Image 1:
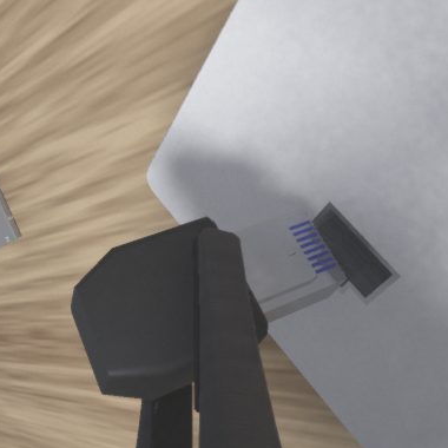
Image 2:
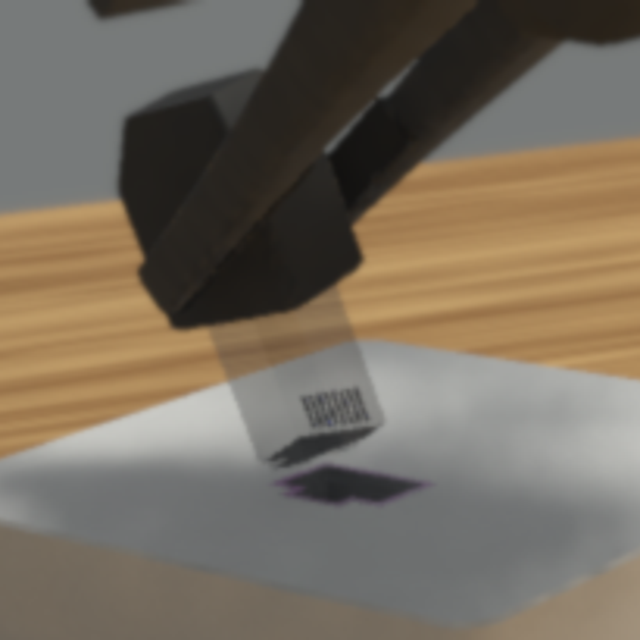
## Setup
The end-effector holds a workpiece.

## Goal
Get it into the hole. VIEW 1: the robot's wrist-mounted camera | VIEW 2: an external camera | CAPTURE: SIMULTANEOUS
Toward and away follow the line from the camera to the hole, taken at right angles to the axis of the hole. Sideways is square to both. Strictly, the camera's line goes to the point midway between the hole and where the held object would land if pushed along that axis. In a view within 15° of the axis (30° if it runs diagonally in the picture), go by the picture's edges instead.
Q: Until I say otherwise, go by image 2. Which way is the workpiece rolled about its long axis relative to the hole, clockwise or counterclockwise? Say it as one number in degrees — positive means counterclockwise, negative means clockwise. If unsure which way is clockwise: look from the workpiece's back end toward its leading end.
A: 0
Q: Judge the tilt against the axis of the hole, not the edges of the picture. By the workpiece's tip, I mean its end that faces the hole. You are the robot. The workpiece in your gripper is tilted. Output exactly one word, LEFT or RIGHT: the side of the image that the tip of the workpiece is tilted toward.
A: RIGHT
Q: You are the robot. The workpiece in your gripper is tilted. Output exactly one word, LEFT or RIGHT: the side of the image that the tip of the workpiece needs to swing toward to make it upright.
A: LEFT
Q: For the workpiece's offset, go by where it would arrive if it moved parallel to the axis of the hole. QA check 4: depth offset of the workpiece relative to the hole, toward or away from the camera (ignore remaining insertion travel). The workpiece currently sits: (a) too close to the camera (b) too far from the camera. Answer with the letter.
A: b
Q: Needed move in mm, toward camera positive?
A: 1 mm
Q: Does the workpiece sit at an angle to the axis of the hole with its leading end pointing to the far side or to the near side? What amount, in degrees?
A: 1° to the near side
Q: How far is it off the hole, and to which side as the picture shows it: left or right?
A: 3 mm to the left
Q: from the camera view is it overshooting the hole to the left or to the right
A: to the left
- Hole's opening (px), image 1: [348, 253]
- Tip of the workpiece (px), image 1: [317, 251]
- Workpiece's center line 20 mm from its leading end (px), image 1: [197, 298]
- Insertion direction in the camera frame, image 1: [0.72, -0.28, 0.64]
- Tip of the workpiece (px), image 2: [322, 443]
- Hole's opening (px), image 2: [352, 484]
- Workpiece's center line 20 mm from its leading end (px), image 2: [250, 250]
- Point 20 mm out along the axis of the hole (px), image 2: [346, 279]
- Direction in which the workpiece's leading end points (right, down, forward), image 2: [0.35, 0.87, 0.33]
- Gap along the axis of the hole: 4 mm
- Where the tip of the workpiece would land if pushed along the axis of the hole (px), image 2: [324, 481]
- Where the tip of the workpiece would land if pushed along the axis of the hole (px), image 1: [331, 241]
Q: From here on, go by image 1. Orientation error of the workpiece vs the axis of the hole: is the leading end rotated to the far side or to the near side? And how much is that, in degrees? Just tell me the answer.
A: 12° to the near side
